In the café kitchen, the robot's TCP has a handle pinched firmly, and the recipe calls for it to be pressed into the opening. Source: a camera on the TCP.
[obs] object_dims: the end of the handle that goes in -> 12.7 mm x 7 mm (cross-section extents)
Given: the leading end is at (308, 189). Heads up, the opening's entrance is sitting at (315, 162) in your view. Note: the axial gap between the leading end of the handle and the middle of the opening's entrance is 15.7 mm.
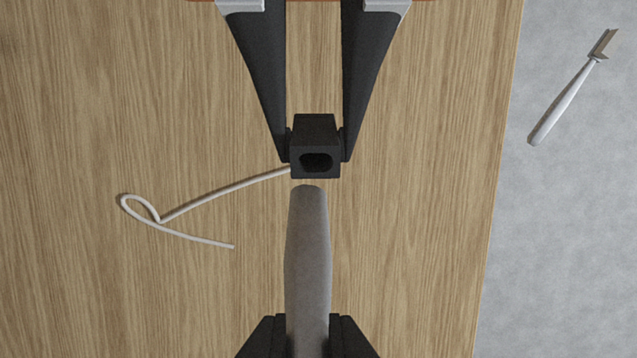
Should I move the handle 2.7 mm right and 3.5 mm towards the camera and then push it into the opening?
Not yet. Twist the handle 9° counterclockwise, as seen from its rear end. Then make that move, and slide it straight in.
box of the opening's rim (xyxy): [297, 152, 333, 172]
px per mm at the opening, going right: 2.6
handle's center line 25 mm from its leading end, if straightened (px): (308, 230)
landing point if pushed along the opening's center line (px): (308, 170)
